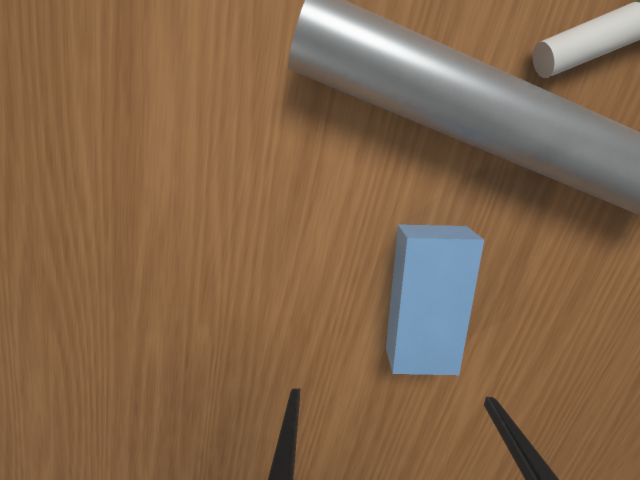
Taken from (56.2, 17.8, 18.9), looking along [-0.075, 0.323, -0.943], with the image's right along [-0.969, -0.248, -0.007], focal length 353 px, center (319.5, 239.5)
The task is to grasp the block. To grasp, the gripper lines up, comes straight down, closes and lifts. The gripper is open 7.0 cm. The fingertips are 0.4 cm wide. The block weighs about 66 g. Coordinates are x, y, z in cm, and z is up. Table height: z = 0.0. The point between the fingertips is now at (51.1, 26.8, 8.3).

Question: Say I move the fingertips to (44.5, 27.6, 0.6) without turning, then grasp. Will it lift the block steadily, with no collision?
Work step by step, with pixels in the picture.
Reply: Open fingertips: (411, 330) and (526, 335)
Their height above the table: 0.6 cm
Way in: a finger hits the block at (416, 350).
Answer: No

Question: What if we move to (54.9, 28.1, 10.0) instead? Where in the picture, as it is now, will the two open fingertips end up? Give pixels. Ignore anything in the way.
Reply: (179, 435) and (387, 444)

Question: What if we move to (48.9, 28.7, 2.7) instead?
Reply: (339, 352) and (466, 357)
